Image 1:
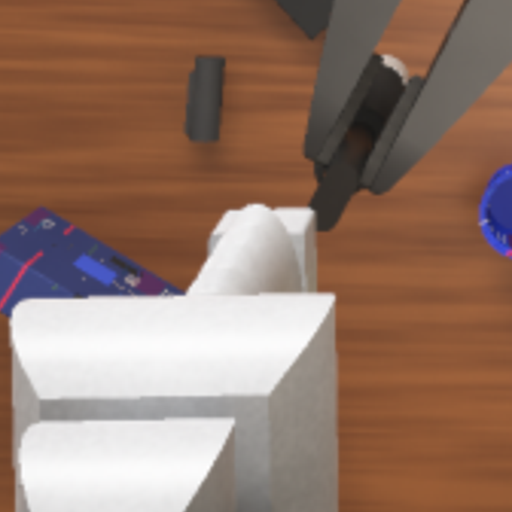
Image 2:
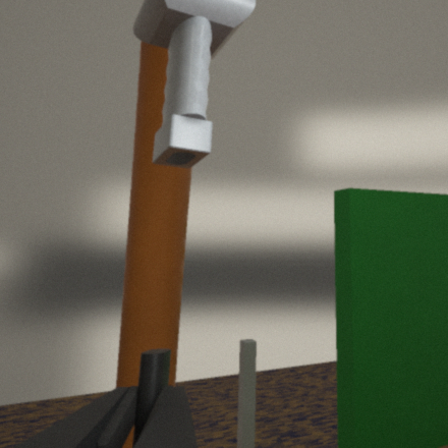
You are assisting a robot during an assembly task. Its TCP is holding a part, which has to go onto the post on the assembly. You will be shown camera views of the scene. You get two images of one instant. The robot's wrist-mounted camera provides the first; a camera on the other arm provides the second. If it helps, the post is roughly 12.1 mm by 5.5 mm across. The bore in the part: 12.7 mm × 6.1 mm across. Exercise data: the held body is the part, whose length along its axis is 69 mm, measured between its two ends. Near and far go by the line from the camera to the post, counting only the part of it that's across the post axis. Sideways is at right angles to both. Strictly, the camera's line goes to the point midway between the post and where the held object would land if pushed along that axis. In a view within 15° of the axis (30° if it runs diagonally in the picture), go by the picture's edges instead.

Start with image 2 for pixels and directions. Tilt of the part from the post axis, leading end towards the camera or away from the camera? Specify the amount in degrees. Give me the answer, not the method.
0°
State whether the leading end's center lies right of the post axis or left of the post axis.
Right
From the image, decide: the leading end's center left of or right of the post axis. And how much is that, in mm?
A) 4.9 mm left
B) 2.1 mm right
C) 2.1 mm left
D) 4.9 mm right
B
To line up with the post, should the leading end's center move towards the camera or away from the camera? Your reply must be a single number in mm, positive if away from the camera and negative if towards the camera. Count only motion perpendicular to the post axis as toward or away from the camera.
4.8
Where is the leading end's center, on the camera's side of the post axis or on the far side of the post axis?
Camera's side
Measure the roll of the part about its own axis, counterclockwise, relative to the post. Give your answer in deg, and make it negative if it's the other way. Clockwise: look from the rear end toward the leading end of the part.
29
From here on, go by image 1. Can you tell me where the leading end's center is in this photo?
(271, 279)
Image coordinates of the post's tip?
(331, 197)
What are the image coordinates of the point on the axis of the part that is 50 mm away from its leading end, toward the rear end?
(168, 494)
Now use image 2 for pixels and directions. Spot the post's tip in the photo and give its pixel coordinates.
(156, 351)
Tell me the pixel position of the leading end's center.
(180, 158)
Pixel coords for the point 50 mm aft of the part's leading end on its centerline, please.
(192, 4)
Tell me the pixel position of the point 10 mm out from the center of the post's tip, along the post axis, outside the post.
(160, 308)
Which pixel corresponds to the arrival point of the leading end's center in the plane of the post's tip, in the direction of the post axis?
(165, 352)
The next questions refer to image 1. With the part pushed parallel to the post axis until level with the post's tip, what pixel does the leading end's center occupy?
(326, 165)
